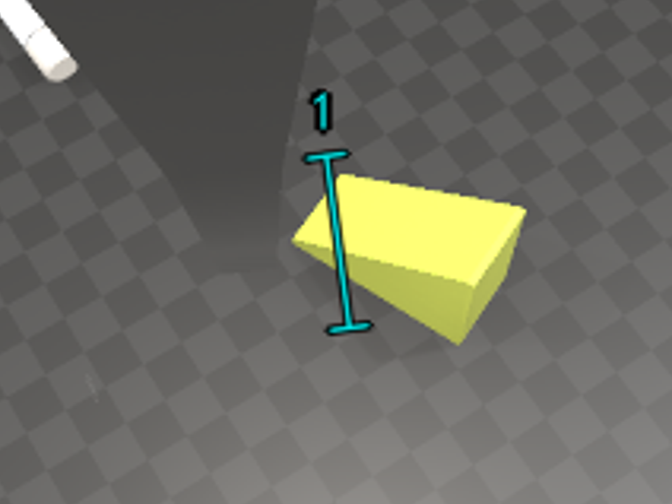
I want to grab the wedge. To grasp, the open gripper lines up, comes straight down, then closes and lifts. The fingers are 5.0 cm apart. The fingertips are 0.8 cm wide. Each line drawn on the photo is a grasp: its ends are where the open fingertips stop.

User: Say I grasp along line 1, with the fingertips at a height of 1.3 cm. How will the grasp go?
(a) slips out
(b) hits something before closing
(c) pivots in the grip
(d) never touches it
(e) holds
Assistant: a
